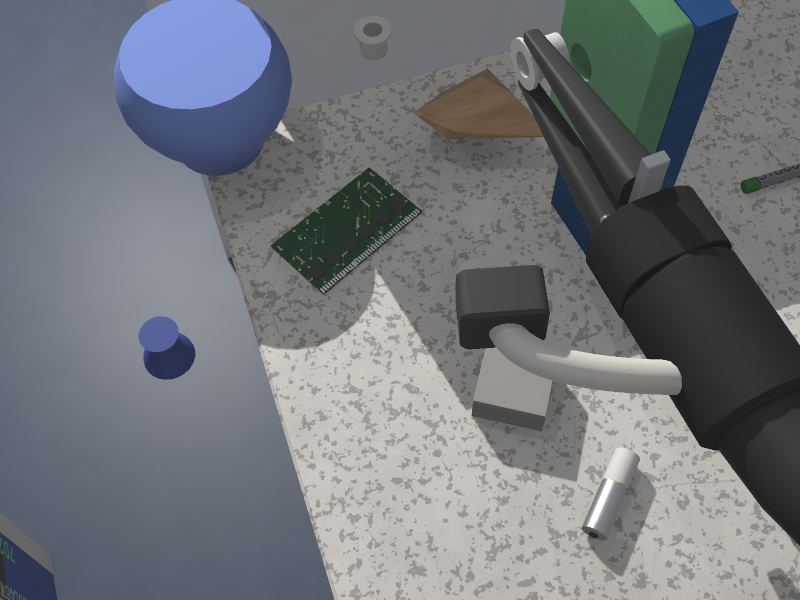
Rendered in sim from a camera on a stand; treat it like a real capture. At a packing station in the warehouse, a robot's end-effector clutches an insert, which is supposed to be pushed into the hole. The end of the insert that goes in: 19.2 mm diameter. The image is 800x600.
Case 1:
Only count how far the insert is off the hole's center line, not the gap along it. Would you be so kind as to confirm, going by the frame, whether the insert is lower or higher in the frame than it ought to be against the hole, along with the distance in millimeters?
Higher, 8 mm
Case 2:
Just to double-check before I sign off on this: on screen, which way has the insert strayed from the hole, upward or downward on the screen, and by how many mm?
Upward, 8 mm
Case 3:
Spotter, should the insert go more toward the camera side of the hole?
Yes
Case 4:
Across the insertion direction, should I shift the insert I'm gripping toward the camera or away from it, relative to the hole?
I should shift it toward the camera.
